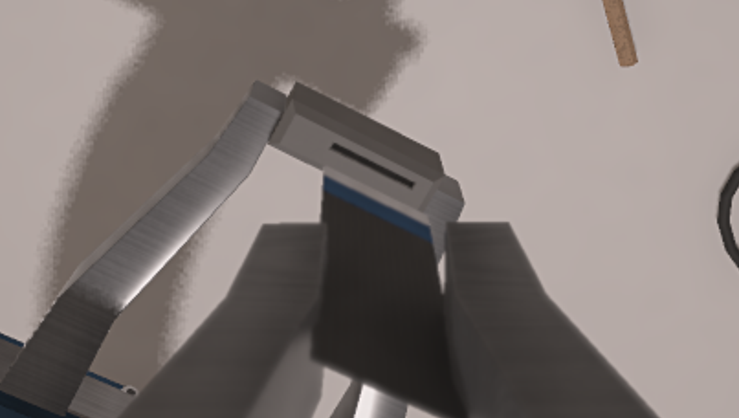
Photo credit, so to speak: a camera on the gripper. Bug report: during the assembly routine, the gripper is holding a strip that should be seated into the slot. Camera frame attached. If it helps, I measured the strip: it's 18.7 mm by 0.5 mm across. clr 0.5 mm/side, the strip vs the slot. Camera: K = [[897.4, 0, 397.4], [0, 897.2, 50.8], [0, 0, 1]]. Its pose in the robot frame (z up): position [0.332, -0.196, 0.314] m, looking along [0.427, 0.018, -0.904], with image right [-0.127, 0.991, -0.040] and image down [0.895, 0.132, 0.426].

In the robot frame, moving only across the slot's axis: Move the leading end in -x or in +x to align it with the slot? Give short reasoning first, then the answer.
Move right ≈ -0.2 mm, along [-0.18, 0.98, -0.11]
Move away from the camera ≈ 12.5 mm, along [0.96, 0.20, 0.20]
x: -0.2 × -0.18 + 12.5 × 0.96 = 12.0 mm
=> +x
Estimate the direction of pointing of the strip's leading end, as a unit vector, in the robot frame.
[0.21, -0.07, -0.98]
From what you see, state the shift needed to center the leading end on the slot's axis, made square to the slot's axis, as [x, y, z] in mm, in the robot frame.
[12.0, 2.3, 2.5]
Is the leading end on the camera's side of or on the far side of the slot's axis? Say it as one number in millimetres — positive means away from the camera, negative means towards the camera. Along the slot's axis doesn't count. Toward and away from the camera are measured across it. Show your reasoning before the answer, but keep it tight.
Leading end at (376, 192), slot at (373, 165)
Gap along the axis ≈ 44.5 mm
Pushed straight in, it lands at (369, 109)
Its miss has a component of 56.4 px towards the camera
Scale that way ≈ 4.52 px/mm
Offset = 56.4 / 4.52 = 12.5 mm
=> -12.5
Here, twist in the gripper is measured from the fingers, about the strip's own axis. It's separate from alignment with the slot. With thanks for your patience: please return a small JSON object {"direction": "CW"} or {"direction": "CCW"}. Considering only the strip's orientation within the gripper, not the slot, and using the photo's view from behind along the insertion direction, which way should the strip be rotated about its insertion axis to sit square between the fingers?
{"direction": "CCW"}
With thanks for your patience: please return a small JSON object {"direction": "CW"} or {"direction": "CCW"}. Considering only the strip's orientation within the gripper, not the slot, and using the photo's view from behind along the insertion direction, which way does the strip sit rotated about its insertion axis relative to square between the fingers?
{"direction": "CW"}
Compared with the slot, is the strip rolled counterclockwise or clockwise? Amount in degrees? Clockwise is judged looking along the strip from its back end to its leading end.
0°
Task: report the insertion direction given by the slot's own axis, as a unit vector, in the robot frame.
[0.21, -0.07, -0.97]
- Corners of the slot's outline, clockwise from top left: (333, 142), (415, 183), (411, 188), (330, 148)
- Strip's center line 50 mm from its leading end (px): (390, 374)
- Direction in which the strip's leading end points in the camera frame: [-0.05, -0.23, 0.97]
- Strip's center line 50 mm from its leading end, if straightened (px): (390, 374)
